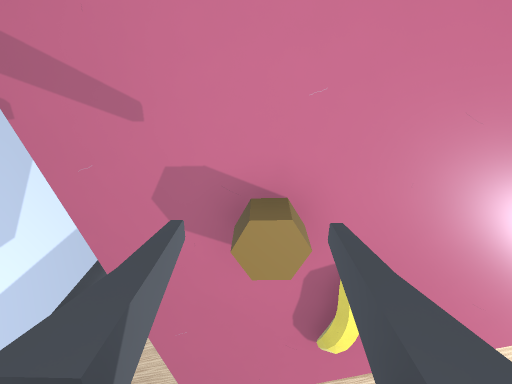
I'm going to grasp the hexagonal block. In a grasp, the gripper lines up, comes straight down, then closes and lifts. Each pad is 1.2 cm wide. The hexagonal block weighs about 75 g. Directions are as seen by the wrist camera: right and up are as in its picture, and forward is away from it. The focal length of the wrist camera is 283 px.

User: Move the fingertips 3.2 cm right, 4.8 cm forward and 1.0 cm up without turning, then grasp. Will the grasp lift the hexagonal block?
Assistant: No
